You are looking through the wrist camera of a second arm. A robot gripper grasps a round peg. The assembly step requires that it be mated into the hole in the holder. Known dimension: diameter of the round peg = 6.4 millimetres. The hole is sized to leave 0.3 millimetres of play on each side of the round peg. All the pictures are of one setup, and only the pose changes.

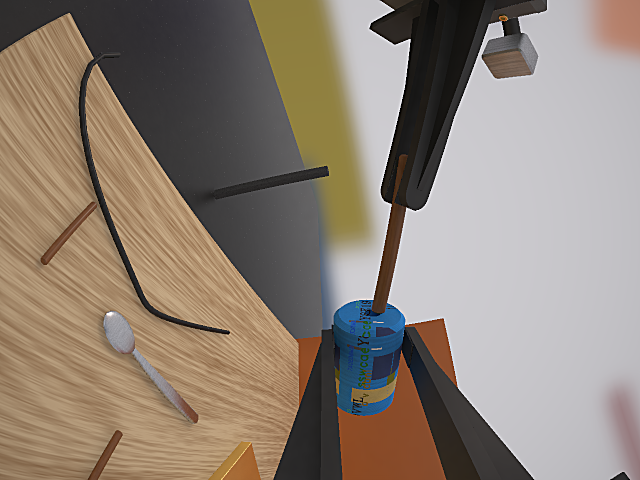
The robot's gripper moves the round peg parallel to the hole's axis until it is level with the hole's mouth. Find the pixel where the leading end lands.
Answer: [377, 312]

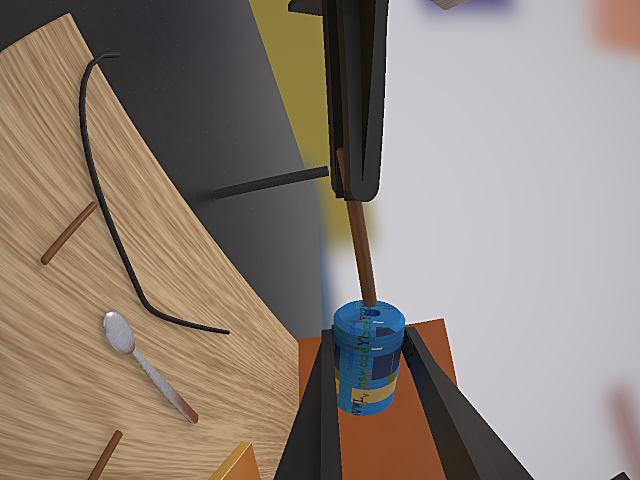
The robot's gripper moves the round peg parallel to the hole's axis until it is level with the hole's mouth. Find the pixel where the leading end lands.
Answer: [369, 311]

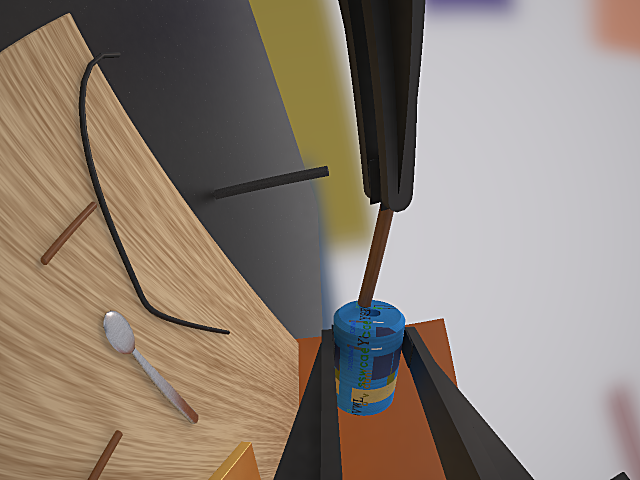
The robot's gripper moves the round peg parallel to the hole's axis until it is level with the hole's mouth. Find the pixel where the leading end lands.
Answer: [363, 306]

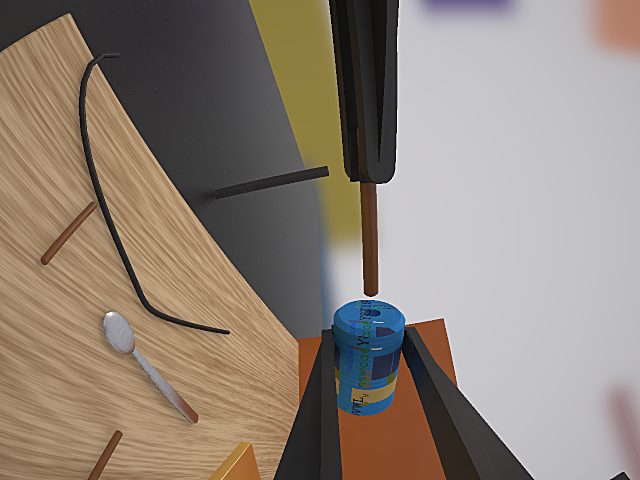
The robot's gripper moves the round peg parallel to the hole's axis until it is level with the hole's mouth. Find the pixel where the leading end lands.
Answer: [369, 314]
